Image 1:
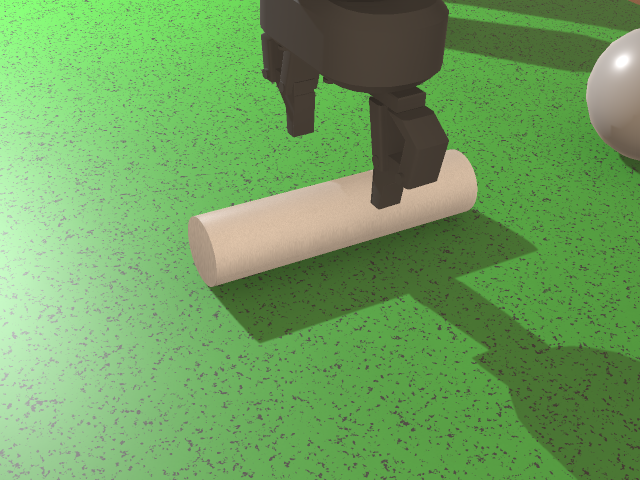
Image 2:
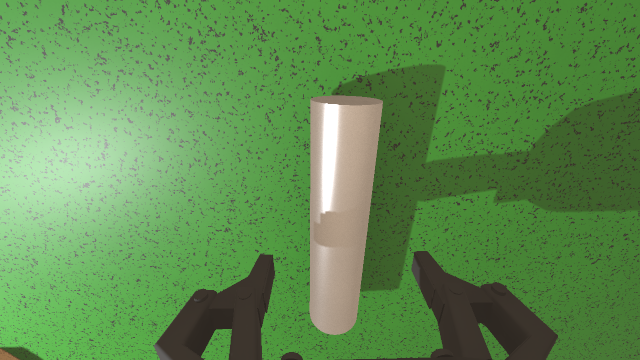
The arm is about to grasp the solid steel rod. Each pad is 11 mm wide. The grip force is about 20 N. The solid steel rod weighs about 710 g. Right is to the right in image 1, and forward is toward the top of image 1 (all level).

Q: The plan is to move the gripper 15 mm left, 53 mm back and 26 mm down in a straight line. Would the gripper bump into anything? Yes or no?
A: Yes
